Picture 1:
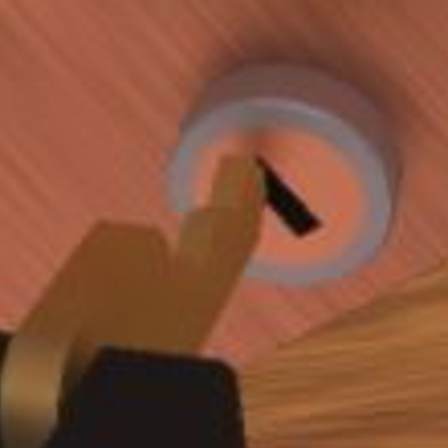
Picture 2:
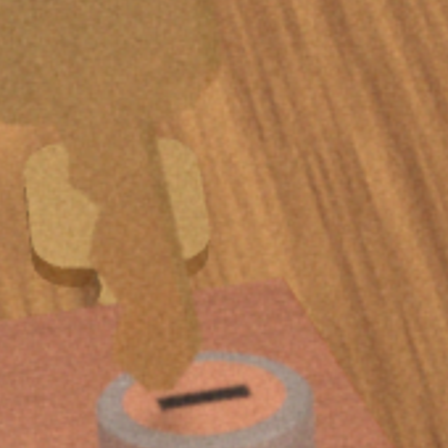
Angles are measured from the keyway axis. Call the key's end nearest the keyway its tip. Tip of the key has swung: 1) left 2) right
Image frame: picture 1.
2

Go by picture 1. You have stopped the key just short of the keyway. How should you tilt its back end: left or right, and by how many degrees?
Right, 6.4°

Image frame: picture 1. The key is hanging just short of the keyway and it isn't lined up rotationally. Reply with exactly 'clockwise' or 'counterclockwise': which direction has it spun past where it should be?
clockwise

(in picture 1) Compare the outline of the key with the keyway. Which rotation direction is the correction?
Counterclockwise

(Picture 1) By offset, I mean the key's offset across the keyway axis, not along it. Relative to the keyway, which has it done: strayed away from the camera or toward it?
toward

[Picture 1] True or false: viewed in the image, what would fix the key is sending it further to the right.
True

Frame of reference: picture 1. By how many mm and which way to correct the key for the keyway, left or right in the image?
2.5 mm right

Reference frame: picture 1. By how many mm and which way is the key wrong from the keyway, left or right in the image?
2.5 mm left

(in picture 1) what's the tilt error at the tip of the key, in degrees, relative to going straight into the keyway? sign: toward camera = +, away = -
-5.7°

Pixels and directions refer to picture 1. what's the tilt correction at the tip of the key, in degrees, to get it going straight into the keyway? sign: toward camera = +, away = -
+5.7°
